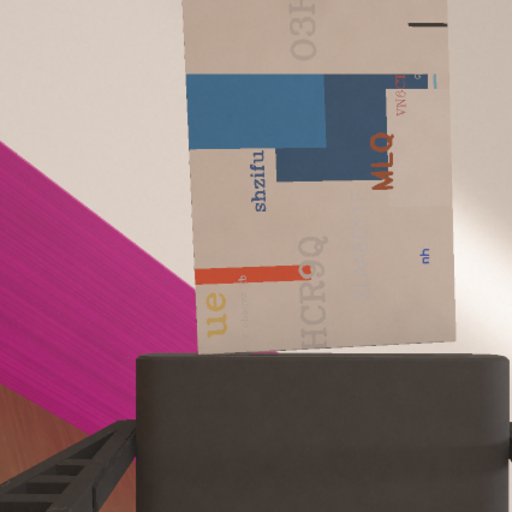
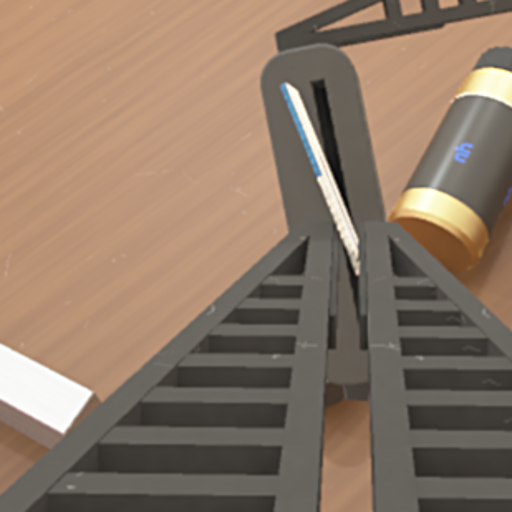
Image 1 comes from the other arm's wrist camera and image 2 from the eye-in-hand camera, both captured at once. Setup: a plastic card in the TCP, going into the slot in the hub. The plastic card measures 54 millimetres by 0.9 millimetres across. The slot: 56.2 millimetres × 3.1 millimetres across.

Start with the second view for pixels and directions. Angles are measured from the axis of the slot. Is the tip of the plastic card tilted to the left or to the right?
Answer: The tip is tilted to the left.
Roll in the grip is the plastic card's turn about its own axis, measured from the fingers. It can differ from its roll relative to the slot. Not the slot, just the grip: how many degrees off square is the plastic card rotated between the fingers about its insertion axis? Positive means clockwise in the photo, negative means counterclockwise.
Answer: -23°
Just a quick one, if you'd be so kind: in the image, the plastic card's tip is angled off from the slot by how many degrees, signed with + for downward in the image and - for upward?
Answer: -2°
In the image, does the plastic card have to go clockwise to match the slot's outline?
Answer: Yes.
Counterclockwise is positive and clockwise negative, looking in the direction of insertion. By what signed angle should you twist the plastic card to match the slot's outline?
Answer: -11°
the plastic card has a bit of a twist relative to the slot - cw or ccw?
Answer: ccw
